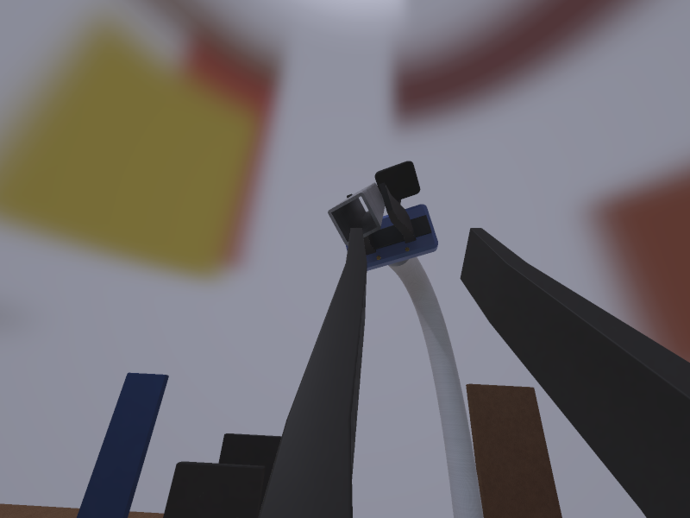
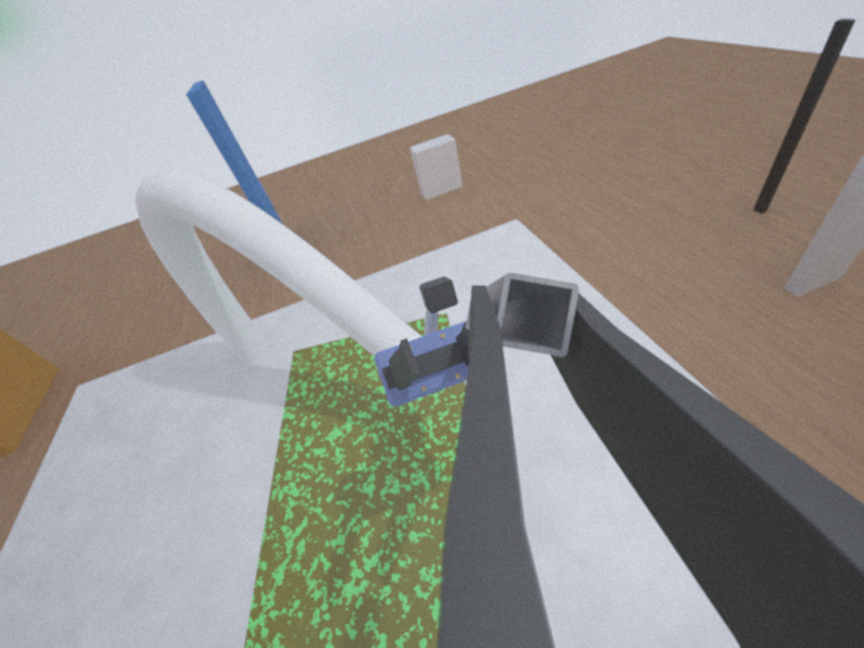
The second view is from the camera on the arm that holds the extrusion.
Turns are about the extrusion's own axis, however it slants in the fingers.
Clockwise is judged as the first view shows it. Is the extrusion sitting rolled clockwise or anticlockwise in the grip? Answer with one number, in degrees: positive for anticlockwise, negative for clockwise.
10
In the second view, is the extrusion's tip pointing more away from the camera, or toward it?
Away
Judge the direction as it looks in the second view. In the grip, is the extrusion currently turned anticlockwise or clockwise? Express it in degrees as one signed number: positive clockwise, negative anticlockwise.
10
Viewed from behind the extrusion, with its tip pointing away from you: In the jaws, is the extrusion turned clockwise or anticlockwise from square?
Clockwise
